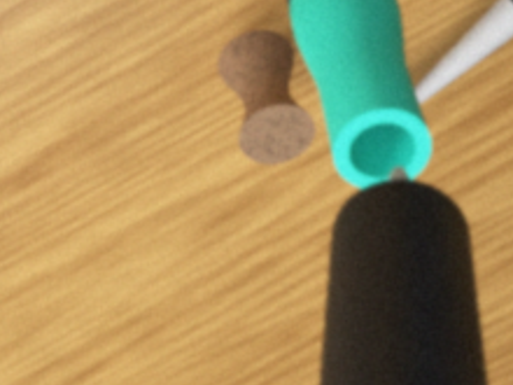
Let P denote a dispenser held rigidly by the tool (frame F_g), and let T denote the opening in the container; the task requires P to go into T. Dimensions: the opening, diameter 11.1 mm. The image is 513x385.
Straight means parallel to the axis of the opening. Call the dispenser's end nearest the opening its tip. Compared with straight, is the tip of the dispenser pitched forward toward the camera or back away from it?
The tip is pitched back away from the camera.

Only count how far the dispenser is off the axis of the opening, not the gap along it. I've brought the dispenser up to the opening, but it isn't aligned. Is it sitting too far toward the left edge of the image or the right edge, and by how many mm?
The right edge, 2 mm

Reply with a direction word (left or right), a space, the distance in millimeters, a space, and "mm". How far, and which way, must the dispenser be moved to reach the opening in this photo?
left 2 mm

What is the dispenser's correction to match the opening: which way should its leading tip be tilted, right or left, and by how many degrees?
Left, 7 degrees

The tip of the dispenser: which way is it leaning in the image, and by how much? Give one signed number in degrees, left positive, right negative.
-7°

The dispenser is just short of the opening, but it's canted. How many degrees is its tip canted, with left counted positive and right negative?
-7°

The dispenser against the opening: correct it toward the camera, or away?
away
